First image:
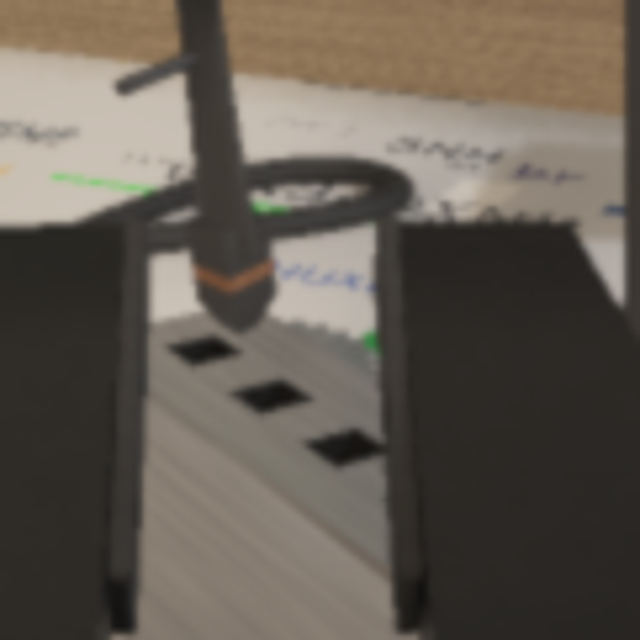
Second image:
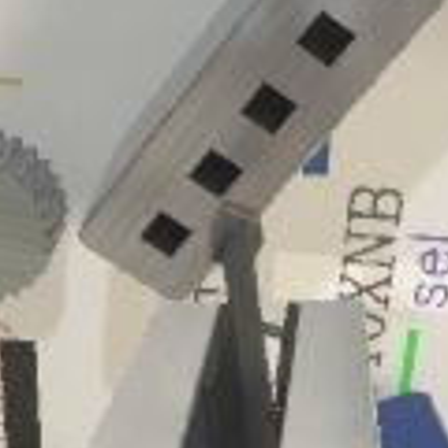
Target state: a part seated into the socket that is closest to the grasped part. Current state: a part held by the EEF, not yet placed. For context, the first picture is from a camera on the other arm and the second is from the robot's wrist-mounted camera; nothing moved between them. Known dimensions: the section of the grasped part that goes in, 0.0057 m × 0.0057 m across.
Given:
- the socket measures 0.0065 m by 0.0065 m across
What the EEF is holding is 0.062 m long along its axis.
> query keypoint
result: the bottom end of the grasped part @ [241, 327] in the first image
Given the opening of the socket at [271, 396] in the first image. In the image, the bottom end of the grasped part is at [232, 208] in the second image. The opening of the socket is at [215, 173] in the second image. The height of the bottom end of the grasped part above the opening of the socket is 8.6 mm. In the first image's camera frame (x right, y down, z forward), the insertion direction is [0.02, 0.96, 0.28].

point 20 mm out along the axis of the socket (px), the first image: [268, 209]
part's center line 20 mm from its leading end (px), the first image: [216, 143]
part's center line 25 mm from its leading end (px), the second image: [244, 302]
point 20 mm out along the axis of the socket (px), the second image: [202, 234]
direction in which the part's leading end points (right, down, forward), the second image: [-0.11, -0.51, 0.85]
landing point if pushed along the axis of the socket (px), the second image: [236, 184]
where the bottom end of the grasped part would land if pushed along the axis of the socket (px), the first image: [242, 406]

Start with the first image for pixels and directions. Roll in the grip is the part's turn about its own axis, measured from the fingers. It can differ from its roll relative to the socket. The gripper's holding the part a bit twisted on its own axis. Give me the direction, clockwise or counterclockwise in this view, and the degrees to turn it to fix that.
Counterclockwise, 31°

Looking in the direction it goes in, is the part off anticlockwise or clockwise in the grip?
clockwise

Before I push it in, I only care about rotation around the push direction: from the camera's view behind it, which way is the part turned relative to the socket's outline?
Counterclockwise

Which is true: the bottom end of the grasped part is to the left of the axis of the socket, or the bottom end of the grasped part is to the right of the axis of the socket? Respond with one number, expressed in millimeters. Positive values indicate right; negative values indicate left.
-2.9

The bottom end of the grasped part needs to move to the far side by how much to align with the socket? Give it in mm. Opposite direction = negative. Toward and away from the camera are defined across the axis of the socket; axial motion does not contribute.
+2.4

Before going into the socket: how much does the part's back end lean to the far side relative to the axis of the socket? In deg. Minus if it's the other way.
-6

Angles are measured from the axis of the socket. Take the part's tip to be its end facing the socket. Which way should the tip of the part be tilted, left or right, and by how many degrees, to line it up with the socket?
Left, 6 degrees

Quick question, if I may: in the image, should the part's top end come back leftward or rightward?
It should come back 6° rightward.

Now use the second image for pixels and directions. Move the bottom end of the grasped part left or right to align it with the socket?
left

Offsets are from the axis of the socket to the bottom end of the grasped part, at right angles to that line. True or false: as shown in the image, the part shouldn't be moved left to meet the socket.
False
